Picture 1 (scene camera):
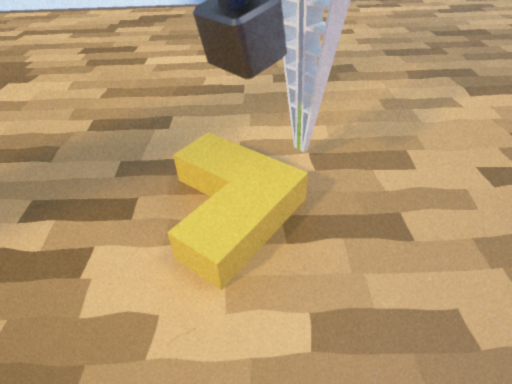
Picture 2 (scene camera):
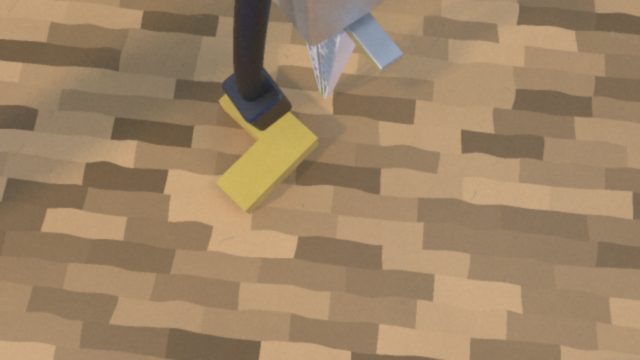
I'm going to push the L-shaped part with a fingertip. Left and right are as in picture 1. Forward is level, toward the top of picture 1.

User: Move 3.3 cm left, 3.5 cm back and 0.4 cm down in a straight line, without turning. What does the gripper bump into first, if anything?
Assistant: The L-shaped part
